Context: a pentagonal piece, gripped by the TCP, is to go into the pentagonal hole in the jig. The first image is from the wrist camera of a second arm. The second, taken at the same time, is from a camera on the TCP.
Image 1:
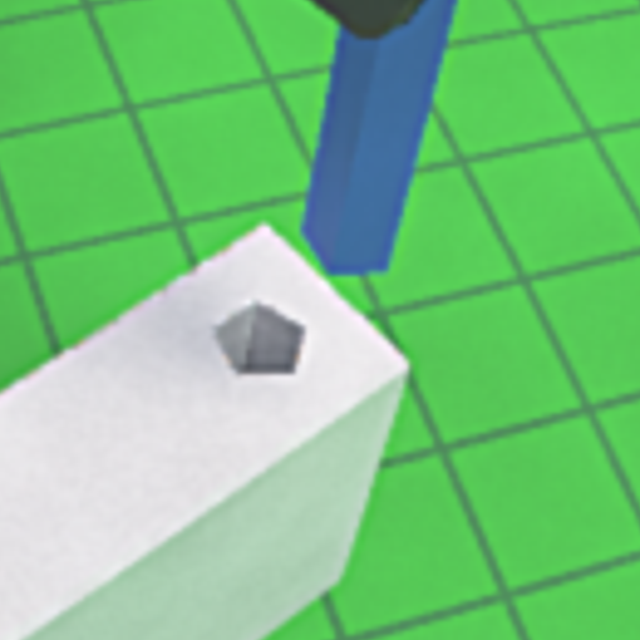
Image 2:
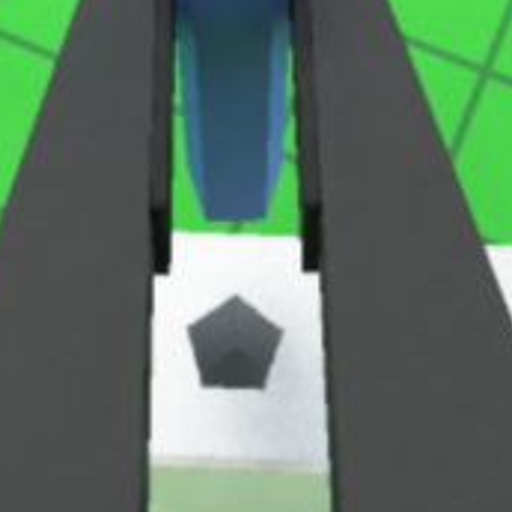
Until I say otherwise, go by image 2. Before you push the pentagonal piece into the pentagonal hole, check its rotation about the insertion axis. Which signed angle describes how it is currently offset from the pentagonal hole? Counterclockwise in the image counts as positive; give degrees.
+3.3°

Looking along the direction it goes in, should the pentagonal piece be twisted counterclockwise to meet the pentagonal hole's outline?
No.

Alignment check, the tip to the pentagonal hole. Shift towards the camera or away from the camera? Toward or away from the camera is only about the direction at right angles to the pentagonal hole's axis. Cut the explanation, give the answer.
Towards

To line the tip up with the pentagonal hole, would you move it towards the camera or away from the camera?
Towards
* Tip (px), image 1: [350, 241]
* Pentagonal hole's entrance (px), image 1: [261, 339]
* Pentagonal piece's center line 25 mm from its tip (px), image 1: [397, 31]
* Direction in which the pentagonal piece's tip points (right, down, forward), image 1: [0.02, 0.54, 0.84]
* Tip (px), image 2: [235, 180]
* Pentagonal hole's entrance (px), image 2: [234, 345]
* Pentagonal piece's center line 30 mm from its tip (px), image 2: [232, 30]
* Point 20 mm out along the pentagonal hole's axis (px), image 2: [233, 282]
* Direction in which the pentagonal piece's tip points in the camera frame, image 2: [0.00, 0.52, 0.85]
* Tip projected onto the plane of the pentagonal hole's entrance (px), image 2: [236, 264]
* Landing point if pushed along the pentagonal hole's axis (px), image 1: [314, 391]
